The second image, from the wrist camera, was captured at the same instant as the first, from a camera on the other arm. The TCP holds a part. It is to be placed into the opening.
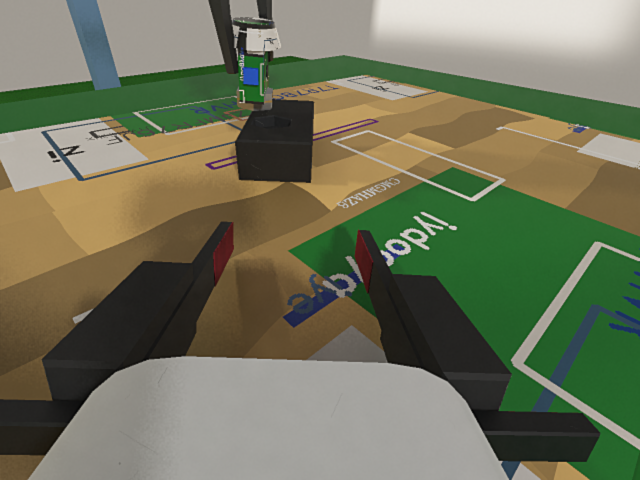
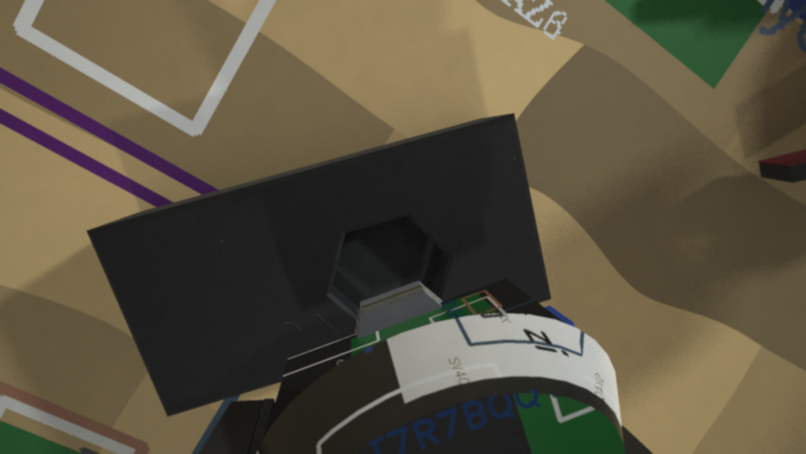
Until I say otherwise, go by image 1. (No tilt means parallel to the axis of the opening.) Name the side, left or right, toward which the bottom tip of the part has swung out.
left
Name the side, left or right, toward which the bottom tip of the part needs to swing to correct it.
right
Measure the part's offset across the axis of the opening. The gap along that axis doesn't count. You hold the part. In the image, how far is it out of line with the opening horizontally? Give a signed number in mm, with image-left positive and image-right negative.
+12 mm
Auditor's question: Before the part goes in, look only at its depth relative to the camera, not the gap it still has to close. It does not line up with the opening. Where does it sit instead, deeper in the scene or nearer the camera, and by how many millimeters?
Deeper in the scene, 2 mm
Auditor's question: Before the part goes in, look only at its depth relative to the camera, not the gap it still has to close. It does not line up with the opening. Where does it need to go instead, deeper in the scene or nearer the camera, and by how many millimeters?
Nearer the camera, 2 mm
